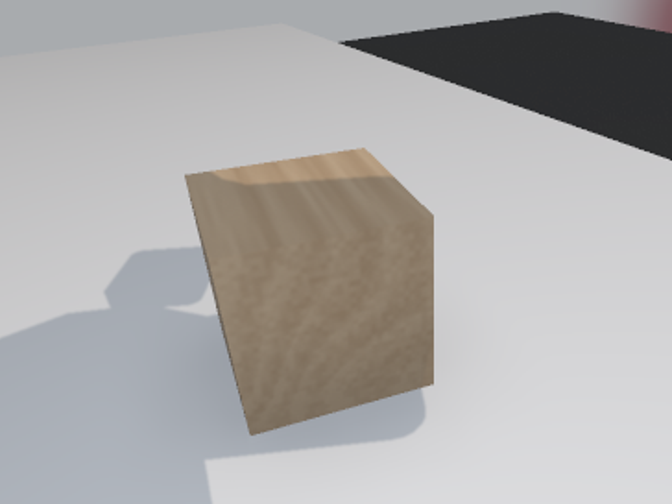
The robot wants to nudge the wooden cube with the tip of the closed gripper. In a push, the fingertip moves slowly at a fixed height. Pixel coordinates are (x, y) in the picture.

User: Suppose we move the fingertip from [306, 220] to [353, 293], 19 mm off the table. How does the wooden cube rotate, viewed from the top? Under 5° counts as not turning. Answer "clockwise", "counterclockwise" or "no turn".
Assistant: clockwise
